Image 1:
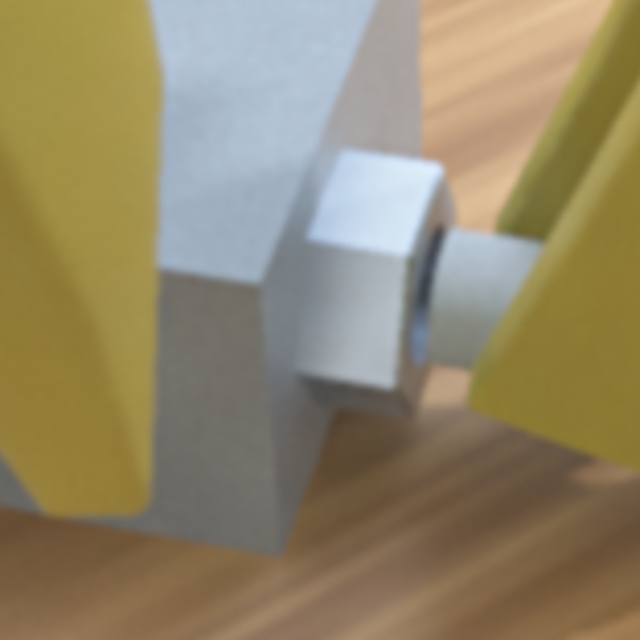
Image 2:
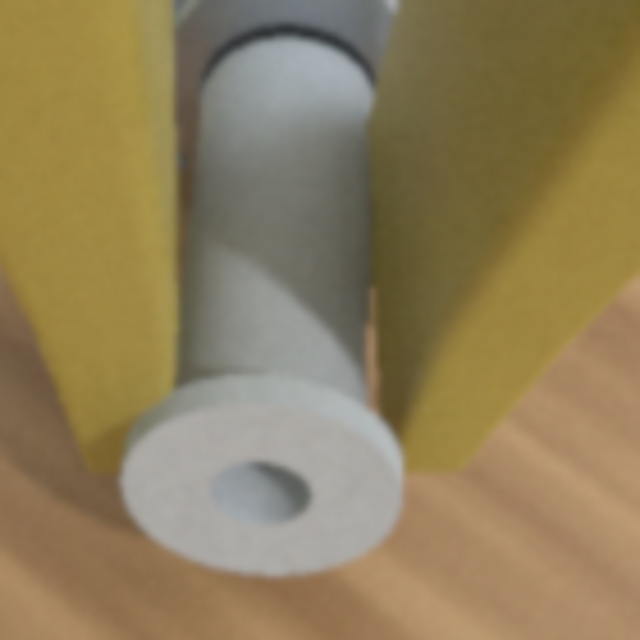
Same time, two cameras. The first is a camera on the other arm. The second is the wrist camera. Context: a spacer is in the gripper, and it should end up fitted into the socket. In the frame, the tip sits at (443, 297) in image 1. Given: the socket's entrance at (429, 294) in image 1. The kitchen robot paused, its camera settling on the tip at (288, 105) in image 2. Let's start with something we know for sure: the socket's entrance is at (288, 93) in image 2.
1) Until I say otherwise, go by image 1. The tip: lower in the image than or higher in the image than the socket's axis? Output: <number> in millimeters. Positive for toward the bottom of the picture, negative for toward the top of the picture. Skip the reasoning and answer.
0
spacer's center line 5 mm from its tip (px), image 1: (503, 307)
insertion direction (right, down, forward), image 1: [-0.97, -0.15, 0.21]
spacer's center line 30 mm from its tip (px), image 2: (262, 469)
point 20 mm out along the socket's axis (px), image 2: (273, 317)
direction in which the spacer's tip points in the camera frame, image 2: [0.12, -0.72, 0.69]
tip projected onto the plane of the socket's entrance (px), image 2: (288, 94)
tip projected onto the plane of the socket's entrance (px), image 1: (429, 295)
